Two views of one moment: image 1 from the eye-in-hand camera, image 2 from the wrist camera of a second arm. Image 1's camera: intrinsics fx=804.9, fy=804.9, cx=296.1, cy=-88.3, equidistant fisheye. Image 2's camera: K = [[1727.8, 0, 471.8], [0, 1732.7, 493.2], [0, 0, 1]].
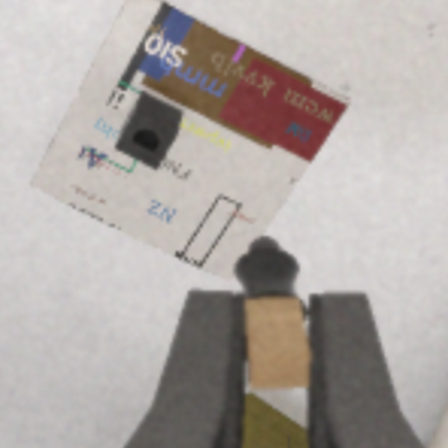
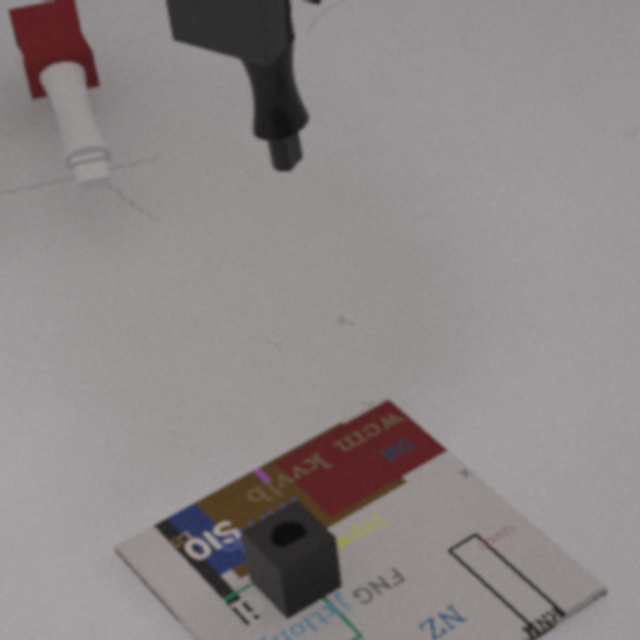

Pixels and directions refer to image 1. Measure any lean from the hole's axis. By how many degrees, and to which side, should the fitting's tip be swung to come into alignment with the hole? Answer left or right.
2 degrees, right
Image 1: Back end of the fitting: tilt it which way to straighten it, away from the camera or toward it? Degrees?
Away from the camera, 6°
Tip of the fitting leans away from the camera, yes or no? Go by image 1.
Yes
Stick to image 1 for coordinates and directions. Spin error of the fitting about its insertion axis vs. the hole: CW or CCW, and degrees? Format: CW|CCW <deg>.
CCW 29
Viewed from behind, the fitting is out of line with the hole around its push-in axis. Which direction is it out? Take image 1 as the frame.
Counterclockwise
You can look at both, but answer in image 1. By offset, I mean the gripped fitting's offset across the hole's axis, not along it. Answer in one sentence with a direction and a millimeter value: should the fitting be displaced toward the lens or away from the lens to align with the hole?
It should be displaced 10 mm away from the lens.
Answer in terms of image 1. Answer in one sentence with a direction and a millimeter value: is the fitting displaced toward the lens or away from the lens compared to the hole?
It is displaced 10 mm toward the lens.
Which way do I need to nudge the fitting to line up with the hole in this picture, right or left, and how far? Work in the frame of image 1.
Left, 24 mm
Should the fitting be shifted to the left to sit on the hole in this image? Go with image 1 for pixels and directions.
Yes
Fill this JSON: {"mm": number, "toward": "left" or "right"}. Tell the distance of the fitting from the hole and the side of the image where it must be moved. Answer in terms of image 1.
{"mm": 24, "toward": "left"}
